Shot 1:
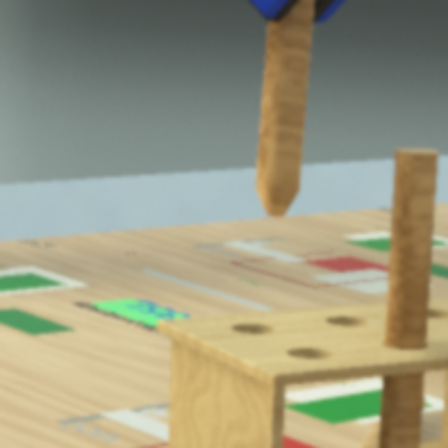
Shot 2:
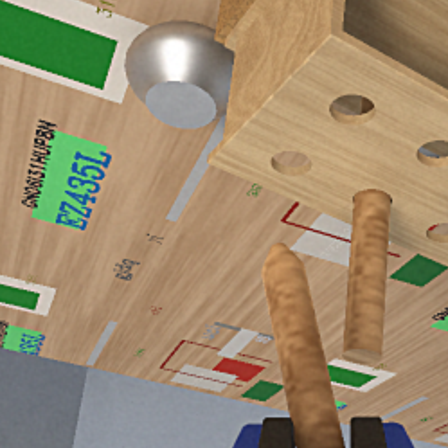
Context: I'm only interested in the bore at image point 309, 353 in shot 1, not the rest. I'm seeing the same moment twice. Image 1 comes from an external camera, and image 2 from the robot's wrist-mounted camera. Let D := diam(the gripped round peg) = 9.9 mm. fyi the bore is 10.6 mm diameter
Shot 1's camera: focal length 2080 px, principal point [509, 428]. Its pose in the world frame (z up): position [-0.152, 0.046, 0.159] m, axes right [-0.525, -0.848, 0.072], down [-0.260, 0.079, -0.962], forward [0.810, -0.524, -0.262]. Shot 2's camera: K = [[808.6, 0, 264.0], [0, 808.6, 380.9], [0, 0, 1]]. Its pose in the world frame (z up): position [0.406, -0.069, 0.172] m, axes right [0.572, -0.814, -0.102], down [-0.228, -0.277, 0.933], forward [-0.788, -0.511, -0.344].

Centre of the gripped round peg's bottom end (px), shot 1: [275, 215]
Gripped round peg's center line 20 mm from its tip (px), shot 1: [282, 127]
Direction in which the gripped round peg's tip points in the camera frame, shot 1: [-0.08, 1.00, -0.02]
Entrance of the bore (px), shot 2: [291, 163]
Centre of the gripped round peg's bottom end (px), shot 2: [278, 248]
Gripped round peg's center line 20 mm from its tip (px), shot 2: [293, 322]
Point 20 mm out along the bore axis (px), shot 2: [284, 231]
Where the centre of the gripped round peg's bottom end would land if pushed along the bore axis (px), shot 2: [290, 138]
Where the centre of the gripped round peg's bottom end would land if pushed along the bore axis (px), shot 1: [269, 347]

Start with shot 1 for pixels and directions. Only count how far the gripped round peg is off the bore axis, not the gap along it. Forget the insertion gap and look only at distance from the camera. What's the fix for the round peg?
Move it toward the camera.

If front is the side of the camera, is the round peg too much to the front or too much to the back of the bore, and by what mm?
Too much to the back, 4.3 mm.

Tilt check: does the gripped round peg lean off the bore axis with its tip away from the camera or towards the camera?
Towards

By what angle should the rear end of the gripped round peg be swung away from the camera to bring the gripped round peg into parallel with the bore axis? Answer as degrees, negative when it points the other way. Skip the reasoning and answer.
-16

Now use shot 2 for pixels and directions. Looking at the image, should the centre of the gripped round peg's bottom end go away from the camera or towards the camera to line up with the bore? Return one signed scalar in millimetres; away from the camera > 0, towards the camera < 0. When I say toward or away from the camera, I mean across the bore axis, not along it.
10.0

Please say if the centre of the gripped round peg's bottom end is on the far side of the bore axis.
No
